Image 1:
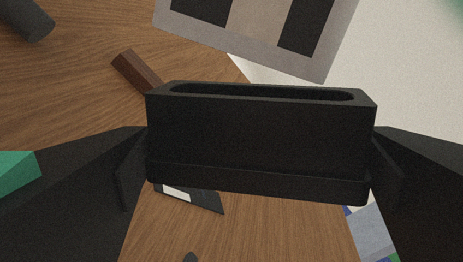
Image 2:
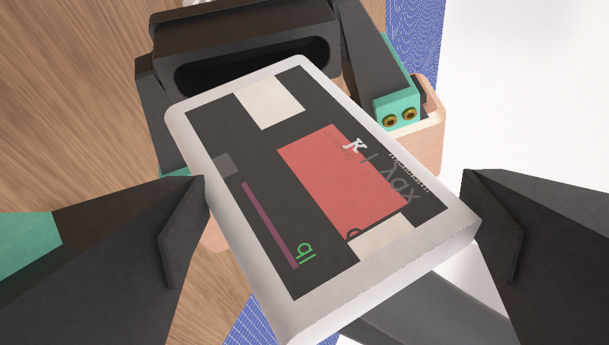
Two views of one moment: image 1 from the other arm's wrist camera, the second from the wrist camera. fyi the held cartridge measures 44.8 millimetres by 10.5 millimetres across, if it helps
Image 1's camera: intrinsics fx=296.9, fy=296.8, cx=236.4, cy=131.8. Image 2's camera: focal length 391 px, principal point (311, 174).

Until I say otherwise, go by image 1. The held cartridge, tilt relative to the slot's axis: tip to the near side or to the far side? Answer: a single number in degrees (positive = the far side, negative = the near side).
3
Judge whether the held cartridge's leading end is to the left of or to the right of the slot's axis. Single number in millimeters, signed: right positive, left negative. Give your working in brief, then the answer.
Tip at (237, 53), slot at (257, 90)
Gap along the axis ≈ 9.4 mm
Pushed straight in, it lands at (236, 90)
Its miss has a component of 20.8 px left
Scale that way ≈ 3.86 px/mm
Offset = 20.8 / 3.86 = 5.4 mm
So: -5.4
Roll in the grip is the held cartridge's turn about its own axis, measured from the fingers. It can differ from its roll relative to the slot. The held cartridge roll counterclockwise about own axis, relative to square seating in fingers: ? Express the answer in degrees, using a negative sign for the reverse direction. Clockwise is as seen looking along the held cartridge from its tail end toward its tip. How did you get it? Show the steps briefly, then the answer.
Across its tip, its midline runs from (155, 24) to (323, 83)
Square in the fingers, that would run from (157, 24) to (323, 84)
So it's rolled about 4° counterclockwise
So: 4
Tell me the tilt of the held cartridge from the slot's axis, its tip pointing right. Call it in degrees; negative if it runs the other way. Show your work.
Tip at (237, 53)
10 mm back along its center line: (249, 11)
If it were straight, that would be at (237, 9)
The difference has a component of 12.1 px right
At about 4.23 px/mm, that's 12.1 / 4.23 = 2.9 mm
Its tail end leans asin(2.9 / 10) = 17° that way, so its tip points left
So: -17
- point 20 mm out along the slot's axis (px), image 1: (260, 7)
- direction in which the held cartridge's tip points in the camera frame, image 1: [-0.29, 0.88, 0.38]
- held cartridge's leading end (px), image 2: (241, 93)
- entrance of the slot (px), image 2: (254, 68)
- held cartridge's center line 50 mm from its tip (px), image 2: (335, 214)
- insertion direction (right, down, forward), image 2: [-0.24, -0.73, 0.64]
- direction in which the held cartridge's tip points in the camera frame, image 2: [-0.51, -0.63, 0.59]
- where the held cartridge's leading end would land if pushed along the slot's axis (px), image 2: (237, 74)
